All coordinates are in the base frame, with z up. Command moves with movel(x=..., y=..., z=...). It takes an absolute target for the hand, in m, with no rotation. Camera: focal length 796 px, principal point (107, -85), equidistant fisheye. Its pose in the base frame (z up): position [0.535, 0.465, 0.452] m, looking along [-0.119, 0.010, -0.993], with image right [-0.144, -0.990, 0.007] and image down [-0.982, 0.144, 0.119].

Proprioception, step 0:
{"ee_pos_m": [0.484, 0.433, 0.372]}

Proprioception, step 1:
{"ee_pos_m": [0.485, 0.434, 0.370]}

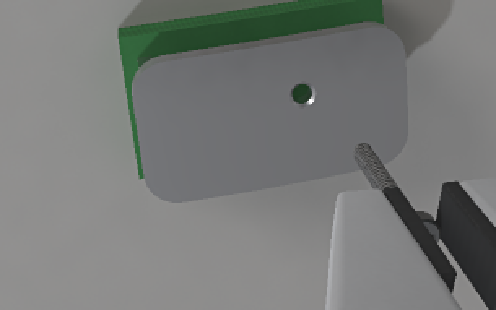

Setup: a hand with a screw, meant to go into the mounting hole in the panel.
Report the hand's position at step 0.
[0.484, 0.433, 0.372]
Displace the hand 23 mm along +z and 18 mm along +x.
movel(x=0.503, y=0.434, z=0.393)
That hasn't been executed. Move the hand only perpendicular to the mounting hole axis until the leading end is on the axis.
movel(x=0.481, y=0.434, z=0.370)
